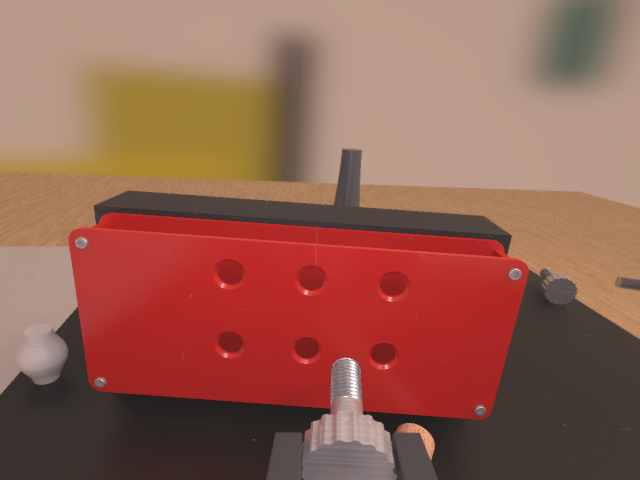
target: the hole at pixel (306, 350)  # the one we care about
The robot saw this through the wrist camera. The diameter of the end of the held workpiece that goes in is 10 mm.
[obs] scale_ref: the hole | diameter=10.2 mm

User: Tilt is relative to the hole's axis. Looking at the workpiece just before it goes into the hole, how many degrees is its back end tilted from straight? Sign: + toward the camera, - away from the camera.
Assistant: -2.7°
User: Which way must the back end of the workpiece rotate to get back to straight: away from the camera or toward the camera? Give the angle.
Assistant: Toward the camera, 2.7°
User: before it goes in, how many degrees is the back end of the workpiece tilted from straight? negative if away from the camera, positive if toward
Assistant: -2.7°
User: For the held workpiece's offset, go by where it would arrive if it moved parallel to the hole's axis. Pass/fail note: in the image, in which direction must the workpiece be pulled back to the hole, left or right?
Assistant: Left
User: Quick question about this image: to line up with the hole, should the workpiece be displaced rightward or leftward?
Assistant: It should be displaced leftward.
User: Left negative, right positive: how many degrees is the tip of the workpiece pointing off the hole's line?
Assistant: 2.0°
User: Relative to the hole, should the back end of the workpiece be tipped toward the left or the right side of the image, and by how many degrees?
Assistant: Toward the right side, 2.0 degrees
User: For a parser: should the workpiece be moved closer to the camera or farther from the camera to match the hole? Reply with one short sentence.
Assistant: It should be moved farther from the camera.
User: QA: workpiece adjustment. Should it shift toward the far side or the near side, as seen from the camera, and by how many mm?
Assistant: Far side, 11.6 mm
